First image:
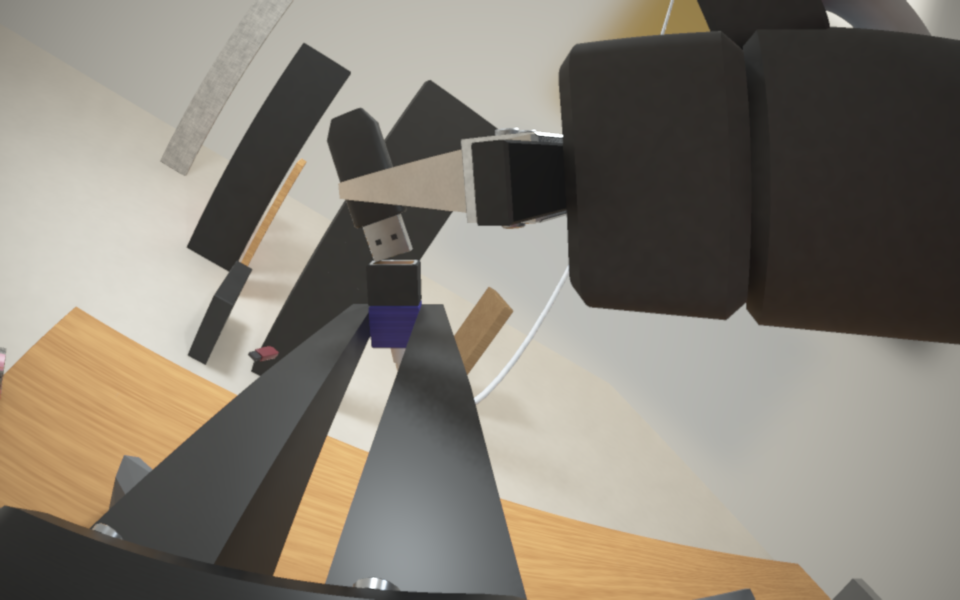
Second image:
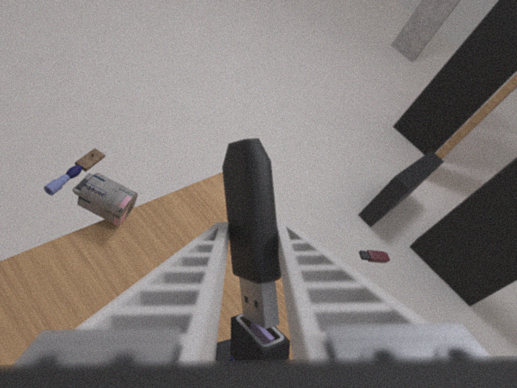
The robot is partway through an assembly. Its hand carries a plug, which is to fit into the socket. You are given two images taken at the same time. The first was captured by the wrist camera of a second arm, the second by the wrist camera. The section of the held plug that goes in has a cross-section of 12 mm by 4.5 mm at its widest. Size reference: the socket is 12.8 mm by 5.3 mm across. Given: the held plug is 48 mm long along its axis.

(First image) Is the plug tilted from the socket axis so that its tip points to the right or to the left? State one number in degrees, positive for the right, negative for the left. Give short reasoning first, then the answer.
Tip at (393, 256)
30 mm back along its center line: (363, 165)
If it were straight, that would be at (391, 159)
The difference has a component of 28.4 px to the left
At about 3.23 px/mm, that's 28.4 / 3.23 = 8.8 mm
Its tail end leans asin(8.8 / 30) = 17° that way, so its tip points to the right
So: 17

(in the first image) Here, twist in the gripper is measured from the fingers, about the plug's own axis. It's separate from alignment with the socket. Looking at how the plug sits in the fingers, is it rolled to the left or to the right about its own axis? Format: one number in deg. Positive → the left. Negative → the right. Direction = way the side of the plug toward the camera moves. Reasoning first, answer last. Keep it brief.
Across its tip, its midline runs from (376, 261) to (411, 250)
Square in the fingers, that would run from (381, 259) to (407, 252)
So it's rolled about 29° to the right
So: -29

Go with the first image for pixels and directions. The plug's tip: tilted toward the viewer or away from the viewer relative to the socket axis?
Toward

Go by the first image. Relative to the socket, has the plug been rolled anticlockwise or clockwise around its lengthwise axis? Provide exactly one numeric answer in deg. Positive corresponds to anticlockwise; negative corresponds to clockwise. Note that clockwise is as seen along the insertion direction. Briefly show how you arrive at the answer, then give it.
Across its tip, its midline runs from (376, 261) to (411, 250)
Matched to the socket, that would run from (376, 262) to (411, 250)
So it's rolled about 2° clockwise
So: -2
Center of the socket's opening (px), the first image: (393, 262)
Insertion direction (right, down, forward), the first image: [0.00, 0.96, 0.27]
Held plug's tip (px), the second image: (260, 320)
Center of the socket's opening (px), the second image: (259, 327)
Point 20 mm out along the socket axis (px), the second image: (262, 260)
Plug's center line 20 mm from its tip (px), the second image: (253, 246)
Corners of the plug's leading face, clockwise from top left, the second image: (242, 317), (256, 313), (280, 324), (265, 329)
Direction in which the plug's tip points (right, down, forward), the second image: [0.09, 0.99, 0.04]
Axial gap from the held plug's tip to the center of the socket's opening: 2.0 mm
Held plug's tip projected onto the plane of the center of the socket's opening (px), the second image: (260, 327)
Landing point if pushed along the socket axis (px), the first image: (394, 262)

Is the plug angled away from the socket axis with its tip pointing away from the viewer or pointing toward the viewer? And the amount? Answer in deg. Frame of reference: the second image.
16° toward

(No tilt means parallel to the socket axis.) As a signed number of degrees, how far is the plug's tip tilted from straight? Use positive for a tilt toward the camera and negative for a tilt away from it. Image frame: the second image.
+16°

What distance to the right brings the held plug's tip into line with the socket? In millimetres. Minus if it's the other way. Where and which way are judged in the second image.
-0.2
